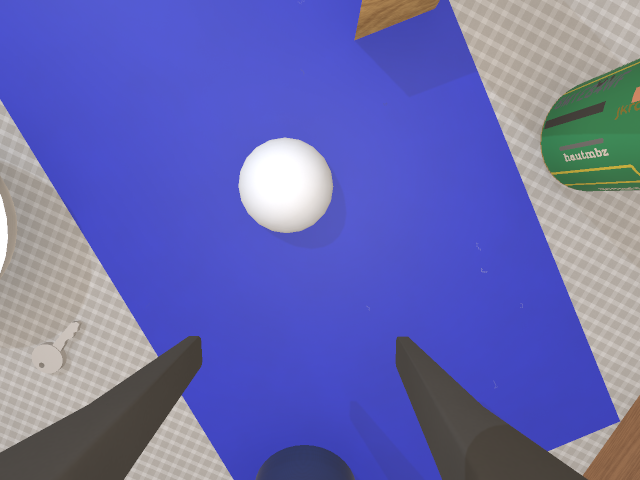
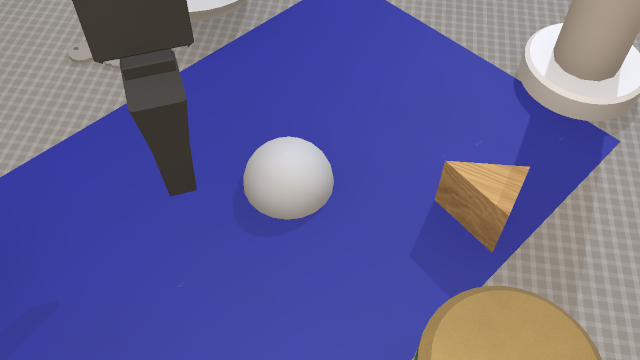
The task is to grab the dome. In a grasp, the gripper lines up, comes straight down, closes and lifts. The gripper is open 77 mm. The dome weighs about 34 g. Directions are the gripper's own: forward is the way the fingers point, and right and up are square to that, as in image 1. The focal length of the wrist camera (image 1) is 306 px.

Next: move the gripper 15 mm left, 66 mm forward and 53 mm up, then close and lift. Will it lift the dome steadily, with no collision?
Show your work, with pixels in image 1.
Open fingertips: (215, 208) and (346, 208)
Their height above the table: 21 mm
Way in: clear.
The fingers overlap it by 9 mm from their tips.
They meet a corner or a slope.
That's too steep for friction to hold.
Answer: No.
